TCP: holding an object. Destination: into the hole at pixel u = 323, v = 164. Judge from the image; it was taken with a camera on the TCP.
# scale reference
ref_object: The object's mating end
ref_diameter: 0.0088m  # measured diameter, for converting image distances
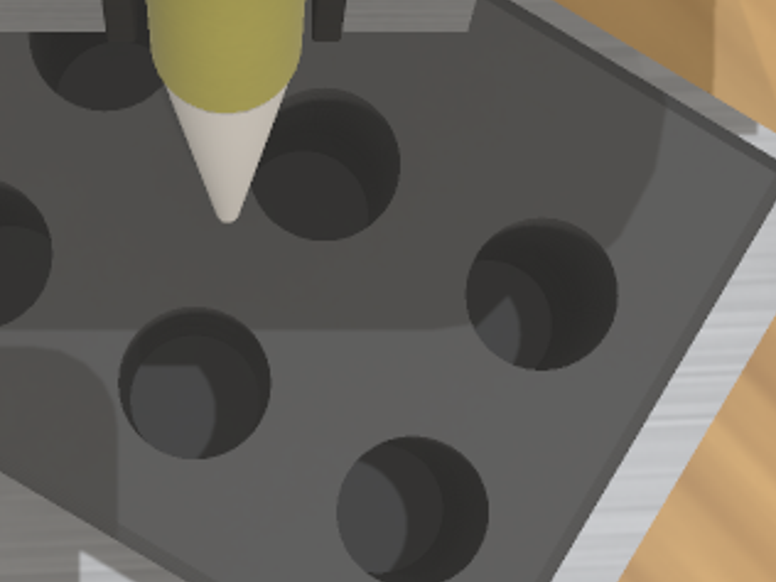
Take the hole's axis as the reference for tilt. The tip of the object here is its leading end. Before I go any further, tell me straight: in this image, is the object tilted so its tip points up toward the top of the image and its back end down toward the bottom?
No

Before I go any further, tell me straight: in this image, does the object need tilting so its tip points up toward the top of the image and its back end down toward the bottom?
Yes

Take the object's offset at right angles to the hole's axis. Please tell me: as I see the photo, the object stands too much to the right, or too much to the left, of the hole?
Too much to the left

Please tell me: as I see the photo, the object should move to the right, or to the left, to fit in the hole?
To the right

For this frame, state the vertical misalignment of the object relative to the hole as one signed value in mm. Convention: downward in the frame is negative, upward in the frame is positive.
-3.9 mm

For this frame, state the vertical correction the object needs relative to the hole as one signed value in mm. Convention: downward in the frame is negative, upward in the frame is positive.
+3.9 mm
